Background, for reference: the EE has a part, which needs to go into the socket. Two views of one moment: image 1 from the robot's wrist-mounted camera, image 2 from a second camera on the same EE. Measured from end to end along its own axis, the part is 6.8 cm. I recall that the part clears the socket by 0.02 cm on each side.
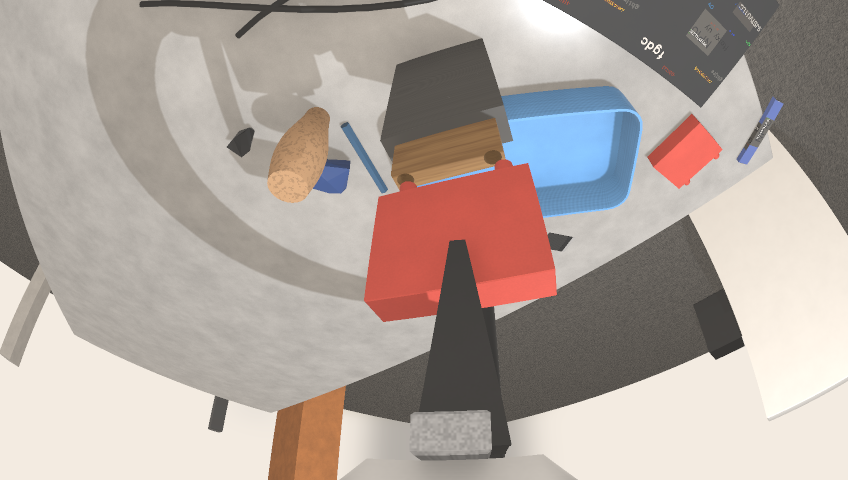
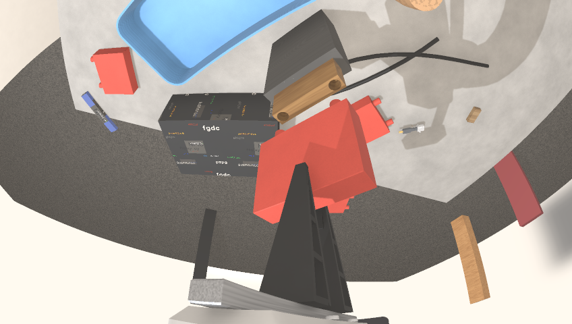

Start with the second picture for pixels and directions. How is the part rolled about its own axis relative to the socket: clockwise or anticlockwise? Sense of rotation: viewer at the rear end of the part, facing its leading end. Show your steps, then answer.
Across its leading end, its midline runs from (276, 135) to (341, 100)
Matched to the socket, that would run from (277, 136) to (340, 99)
So it's rolled about 2° clockwise
Final answer: Clockwise

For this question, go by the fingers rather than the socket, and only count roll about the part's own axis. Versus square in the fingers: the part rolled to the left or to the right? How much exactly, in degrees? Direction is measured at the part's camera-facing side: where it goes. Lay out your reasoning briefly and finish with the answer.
Across its leading end, its midline runs from (276, 135) to (341, 100)
Square in the fingers, that would run from (272, 131) to (344, 106)
So it's rolled about 11° to the left
Final answer: Left, 11°

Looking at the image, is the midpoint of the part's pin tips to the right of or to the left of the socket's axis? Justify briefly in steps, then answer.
Leading end at (307, 119), socket at (307, 101)
Gap along the axis ≈ 12.8 mm
Pushed straight in, it lands at (306, 108)
Its miss has a component of 1.8 px to the left
Scale that way ≈ 1.35 px/mm
Offset = 1.8 / 1.35 = 1.3 mm
Final answer: Left

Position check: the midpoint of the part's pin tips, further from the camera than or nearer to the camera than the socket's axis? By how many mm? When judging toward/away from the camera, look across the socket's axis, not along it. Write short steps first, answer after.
The second picture: leading end at (307, 119), socket at (307, 101)
The first picture: leading end at (455, 176), socket at (448, 168)
Let g be the gap along the axis, d the offset away from the second picture's camera, and s the offset to the right in the second picture
s ≈ -1.4 mm
In the second picture it looks 12.6 mm out along the axis: 0.59 g + 0.8 d = 12.6
In the first picture it looks 3.8 mm out along the axis: 0.63 g - 0.74 d - 0.23 s = 3.8
Solving: g = 12.9 mm, d = 6.3 mm
Final answer: Further, 6.3 mm
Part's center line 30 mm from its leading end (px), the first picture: (457, 222)
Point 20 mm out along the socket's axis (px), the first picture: (449, 195)
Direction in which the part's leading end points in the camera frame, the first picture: [0.01, -0.78, 0.63]
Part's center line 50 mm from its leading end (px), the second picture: (309, 175)
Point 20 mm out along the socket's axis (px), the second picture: (309, 118)
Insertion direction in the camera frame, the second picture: [0.01, -0.78, 0.63]
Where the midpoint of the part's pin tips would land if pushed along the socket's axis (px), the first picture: (454, 160)
